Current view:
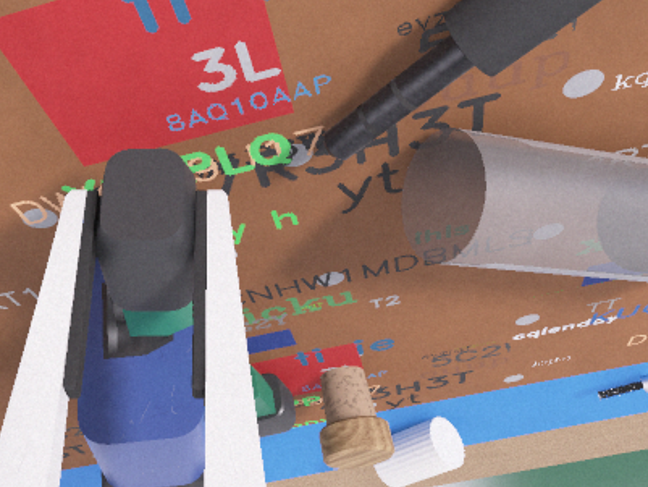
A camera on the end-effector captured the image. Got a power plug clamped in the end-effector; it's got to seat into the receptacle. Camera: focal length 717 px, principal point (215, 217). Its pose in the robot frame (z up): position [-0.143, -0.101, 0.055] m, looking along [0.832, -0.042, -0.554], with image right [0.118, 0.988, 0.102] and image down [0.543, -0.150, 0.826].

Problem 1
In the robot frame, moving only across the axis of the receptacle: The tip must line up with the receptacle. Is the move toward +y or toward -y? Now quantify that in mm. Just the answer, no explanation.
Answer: 5.9 mm -y

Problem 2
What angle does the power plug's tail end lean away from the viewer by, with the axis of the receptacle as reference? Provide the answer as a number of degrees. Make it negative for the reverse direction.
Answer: -1

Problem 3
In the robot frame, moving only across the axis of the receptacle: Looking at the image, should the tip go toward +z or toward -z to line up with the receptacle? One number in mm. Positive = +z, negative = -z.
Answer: -0.8

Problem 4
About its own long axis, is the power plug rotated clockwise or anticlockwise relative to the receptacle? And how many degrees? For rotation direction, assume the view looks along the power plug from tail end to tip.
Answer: 6 deg clockwise

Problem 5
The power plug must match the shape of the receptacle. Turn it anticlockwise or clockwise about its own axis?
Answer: anticlockwise

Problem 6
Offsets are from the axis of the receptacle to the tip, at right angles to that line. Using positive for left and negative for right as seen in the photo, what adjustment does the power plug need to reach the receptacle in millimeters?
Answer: +5.8 mm

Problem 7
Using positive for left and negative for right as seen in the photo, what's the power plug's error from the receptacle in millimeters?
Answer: -5.8 mm

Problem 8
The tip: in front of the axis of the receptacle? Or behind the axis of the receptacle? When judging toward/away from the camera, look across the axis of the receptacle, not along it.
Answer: in front

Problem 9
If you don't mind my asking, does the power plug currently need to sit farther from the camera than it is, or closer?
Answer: farther

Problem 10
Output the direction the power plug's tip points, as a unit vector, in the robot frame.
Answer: [1.00, -0.10, -0.02]

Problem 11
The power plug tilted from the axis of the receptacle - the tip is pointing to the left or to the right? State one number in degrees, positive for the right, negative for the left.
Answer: +1

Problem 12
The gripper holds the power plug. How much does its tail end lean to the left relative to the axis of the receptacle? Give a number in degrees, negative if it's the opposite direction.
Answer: +1

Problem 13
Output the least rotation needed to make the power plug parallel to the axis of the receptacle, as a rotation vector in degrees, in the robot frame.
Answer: [0, -1, -1]

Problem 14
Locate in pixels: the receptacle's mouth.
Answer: (137, 316)

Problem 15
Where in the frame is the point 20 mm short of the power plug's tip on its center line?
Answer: (154, 251)

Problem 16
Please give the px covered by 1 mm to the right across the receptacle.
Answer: 4.8

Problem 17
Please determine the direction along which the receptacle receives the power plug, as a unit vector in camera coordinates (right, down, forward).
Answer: [0.00, 0.56, 0.83]

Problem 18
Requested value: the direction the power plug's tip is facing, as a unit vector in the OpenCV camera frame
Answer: [0.02, 0.54, 0.84]

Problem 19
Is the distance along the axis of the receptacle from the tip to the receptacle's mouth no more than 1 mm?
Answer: no

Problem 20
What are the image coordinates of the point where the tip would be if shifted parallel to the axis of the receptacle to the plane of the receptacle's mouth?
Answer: (165, 317)

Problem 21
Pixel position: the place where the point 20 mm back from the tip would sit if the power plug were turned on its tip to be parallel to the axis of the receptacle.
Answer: (155, 249)

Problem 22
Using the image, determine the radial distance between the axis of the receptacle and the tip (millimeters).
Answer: 6.0
